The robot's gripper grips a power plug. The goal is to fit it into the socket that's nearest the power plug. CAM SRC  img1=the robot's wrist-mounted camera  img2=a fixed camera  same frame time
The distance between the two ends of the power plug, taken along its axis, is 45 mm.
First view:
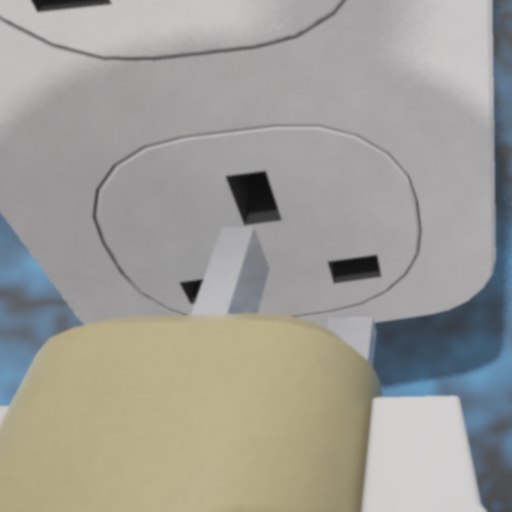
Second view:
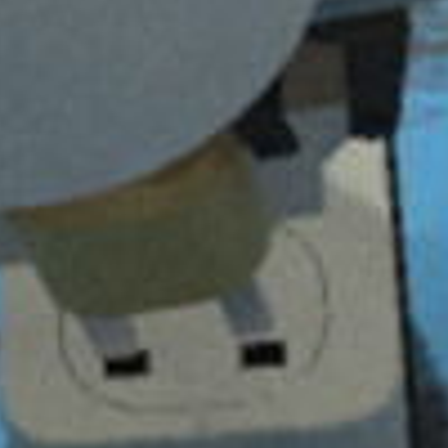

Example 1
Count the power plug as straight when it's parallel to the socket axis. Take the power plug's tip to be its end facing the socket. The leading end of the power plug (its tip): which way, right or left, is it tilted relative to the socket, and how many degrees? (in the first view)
Right, 8°
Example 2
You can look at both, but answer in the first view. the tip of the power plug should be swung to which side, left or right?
left
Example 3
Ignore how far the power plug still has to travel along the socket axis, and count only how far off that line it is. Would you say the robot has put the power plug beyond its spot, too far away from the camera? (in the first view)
Yes
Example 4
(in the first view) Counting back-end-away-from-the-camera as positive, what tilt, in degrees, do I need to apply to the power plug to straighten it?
-3 degrees
